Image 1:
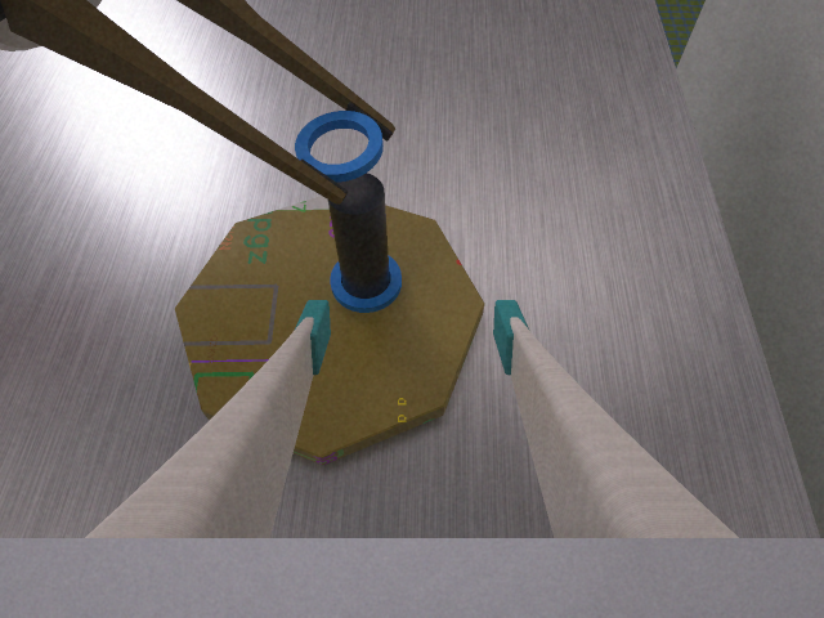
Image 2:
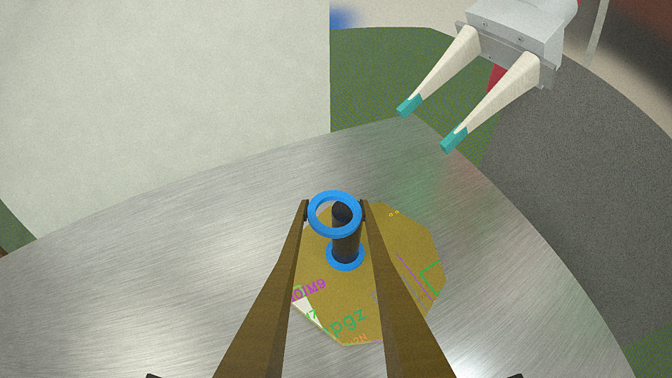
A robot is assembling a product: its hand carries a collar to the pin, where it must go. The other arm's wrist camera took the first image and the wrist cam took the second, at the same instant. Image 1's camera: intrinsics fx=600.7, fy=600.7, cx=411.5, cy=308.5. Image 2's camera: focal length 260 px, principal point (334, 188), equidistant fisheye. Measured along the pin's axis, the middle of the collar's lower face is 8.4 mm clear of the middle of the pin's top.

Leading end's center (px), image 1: (340, 150)
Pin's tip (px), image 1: (355, 192)
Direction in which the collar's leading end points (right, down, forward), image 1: [0.08, 0.50, 0.86]
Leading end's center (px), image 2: (334, 215)
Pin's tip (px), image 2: (348, 210)
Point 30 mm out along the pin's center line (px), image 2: (350, 175)
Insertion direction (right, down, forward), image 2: [0.00, 0.68, 0.73]
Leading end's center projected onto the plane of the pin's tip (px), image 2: (334, 223)
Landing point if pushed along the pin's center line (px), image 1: (342, 167)
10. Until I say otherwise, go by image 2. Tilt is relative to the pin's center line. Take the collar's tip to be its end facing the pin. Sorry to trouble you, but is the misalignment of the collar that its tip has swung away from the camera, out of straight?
Yes
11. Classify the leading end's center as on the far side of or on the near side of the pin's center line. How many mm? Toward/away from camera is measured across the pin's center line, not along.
Near side, 10.7 mm
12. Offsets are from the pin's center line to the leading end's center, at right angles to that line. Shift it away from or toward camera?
Away
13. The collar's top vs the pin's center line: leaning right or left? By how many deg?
Right, 4°
